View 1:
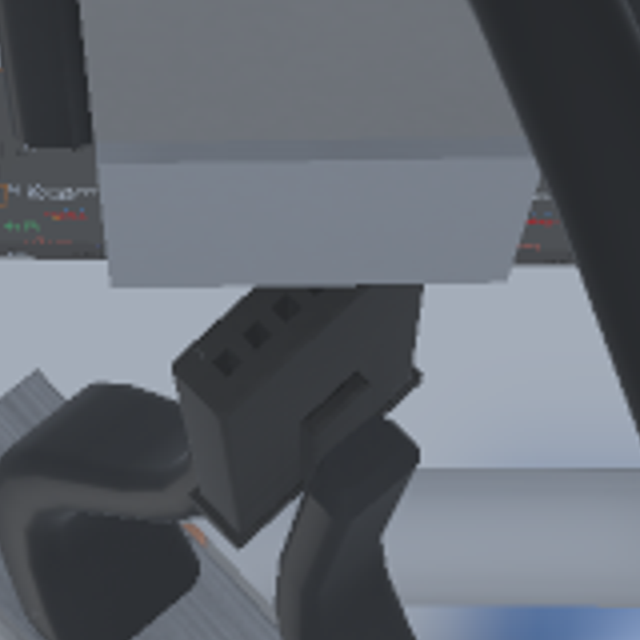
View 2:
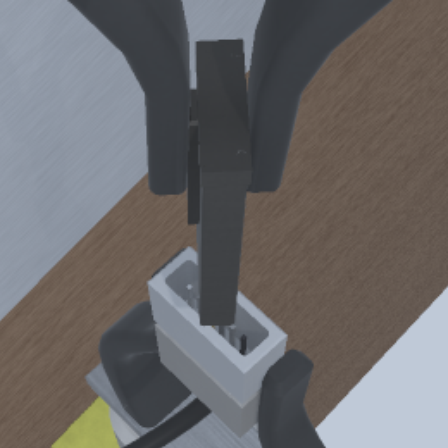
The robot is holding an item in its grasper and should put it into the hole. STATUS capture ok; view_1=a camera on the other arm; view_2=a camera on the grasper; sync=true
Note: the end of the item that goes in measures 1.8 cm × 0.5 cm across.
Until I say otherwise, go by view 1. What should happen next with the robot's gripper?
Swing the item's rear end 3 degrees left and 7 degrees toward the camera, pivoting on its tip. Twist it 42 degrees counterclockwise, as seen from its rear end. Then slide it straight in.
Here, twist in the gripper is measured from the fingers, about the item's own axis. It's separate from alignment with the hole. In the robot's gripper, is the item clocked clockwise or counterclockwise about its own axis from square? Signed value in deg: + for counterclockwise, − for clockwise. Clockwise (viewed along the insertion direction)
0
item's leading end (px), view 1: (301, 294)
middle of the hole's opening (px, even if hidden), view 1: (306, 214)
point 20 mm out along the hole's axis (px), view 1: (291, 372)
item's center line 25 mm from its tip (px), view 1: (305, 423)
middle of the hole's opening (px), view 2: (216, 306)
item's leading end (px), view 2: (215, 274)
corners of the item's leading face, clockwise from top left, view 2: (196, 225), (229, 224), (235, 326), (199, 327)
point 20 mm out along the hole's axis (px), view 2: (215, 231)
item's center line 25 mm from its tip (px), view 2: (221, 136)
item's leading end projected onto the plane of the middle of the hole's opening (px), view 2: (215, 306)
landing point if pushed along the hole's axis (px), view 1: (309, 214)
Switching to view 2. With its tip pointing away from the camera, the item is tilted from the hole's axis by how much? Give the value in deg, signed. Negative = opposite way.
-7
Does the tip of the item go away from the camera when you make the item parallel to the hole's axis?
yes
